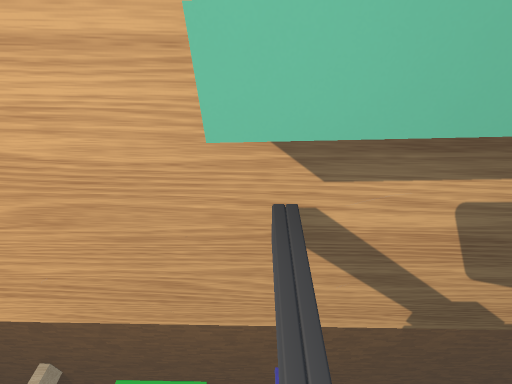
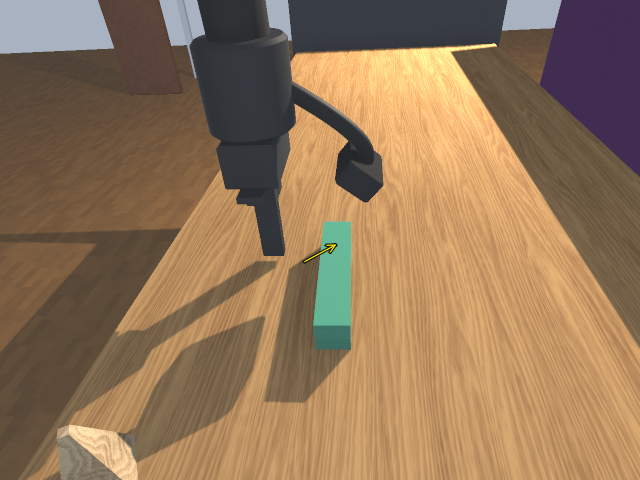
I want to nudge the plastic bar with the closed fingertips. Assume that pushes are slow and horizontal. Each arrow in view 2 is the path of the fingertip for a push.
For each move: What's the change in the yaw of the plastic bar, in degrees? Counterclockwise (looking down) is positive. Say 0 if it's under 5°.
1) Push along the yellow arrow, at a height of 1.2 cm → -15
